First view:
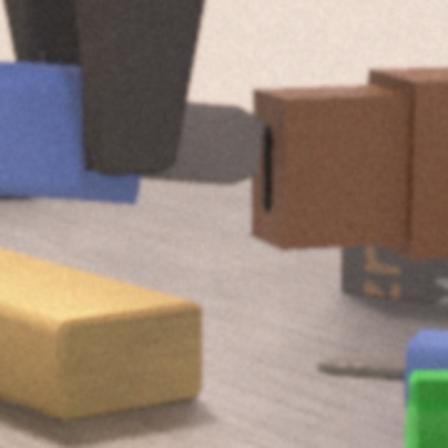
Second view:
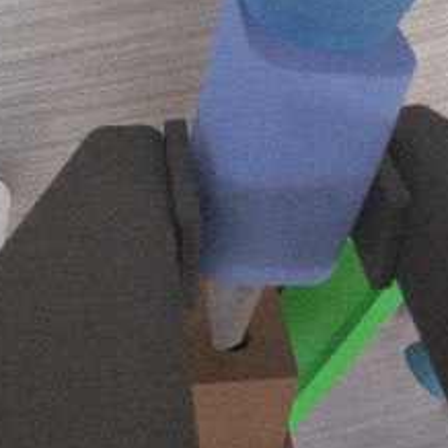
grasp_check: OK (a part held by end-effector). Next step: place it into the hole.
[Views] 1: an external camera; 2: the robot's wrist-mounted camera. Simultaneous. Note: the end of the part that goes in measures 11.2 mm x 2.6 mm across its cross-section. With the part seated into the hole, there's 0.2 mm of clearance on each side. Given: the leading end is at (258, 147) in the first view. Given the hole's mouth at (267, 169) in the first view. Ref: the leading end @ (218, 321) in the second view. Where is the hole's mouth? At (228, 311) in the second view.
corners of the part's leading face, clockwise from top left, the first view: (260, 119), (263, 120), (257, 176), (254, 174)
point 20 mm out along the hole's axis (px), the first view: (131, 175)
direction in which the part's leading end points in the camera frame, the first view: [0.97, 0.04, 0.26]
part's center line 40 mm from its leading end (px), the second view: (317, 12)
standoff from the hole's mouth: 2.0 mm
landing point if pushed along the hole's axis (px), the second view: (217, 333)
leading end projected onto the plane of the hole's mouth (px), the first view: (272, 147)
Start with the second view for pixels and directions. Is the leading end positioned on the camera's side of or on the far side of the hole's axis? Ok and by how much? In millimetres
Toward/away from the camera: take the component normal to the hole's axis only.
camera's side, 3.6 mm
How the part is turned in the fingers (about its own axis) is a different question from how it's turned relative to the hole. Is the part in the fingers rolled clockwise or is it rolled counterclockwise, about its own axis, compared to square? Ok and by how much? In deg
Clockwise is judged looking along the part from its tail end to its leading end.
clockwise, 1°
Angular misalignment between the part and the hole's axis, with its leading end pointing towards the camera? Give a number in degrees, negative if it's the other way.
-4
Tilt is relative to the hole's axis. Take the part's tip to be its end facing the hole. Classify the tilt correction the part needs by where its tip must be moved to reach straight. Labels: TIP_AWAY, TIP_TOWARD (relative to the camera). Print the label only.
TIP_TOWARD
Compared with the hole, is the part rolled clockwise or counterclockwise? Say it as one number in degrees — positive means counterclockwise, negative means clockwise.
0
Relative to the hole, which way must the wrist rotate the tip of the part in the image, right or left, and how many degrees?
Right, 8 degrees
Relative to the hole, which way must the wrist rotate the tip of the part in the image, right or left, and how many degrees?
Right, 8 degrees
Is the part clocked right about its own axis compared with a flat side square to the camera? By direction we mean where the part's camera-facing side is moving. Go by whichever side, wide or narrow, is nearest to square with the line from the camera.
yes
